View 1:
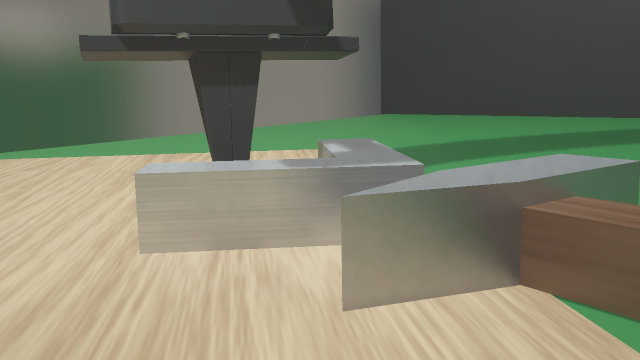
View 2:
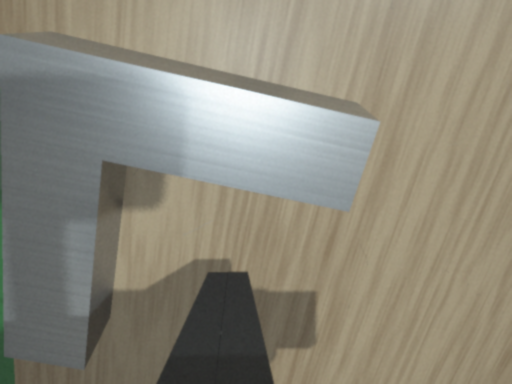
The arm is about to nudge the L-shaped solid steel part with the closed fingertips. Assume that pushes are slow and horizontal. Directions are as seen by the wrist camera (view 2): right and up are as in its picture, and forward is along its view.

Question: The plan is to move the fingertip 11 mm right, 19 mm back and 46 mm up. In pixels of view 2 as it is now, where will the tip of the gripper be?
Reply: (266, 118)

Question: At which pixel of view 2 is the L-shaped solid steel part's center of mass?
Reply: (134, 179)

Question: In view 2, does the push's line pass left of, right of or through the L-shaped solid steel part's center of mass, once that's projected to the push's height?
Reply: Right of it

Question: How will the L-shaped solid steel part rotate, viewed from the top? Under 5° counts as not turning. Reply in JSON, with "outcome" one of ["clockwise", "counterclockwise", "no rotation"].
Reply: {"outcome": "counterclockwise"}
